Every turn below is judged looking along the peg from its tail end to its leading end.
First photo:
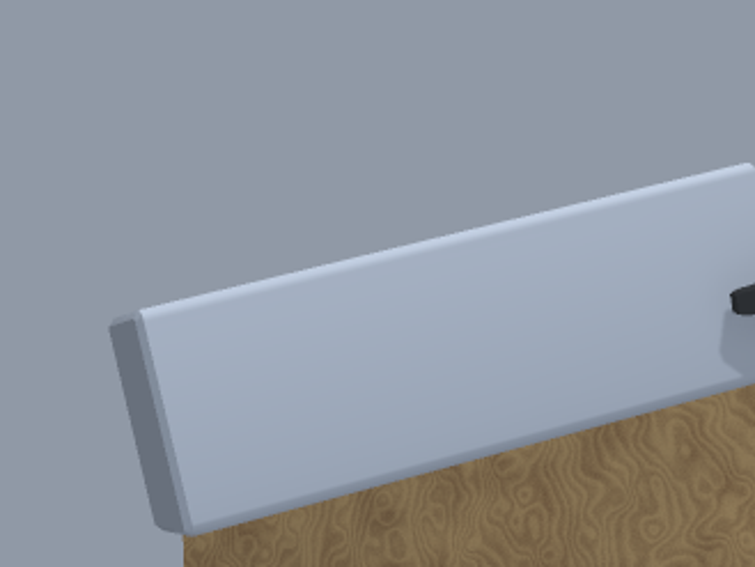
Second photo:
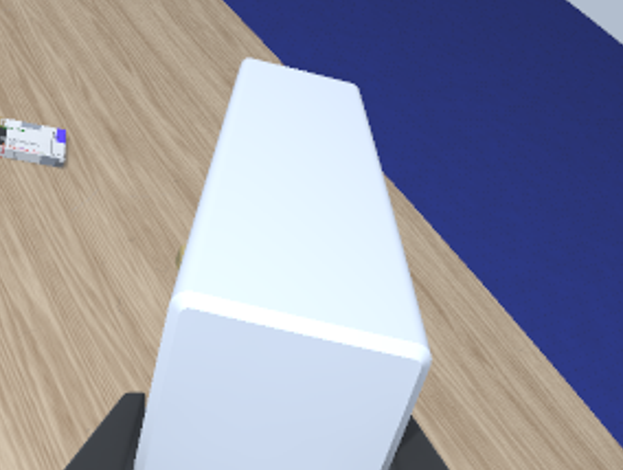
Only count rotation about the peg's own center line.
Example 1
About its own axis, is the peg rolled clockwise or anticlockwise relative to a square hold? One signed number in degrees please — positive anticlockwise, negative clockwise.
-12
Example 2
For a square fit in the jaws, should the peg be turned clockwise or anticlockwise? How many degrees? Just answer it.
anticlockwise, 12°
